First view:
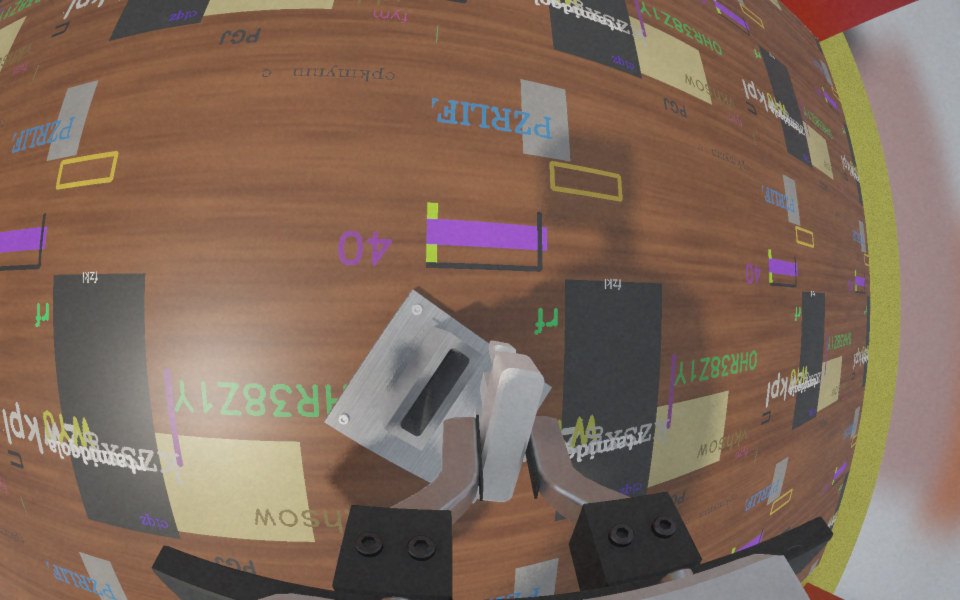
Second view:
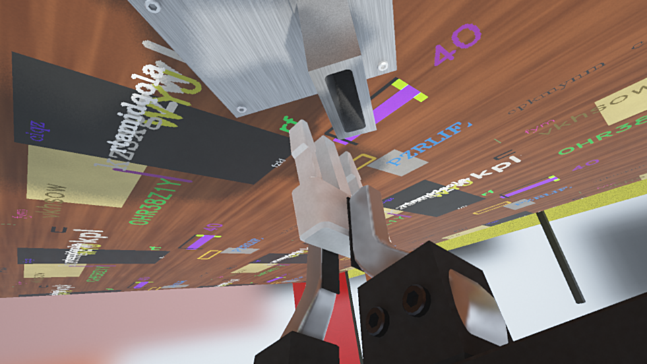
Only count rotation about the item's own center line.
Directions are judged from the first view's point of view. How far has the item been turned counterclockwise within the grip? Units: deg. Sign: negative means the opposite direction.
-11
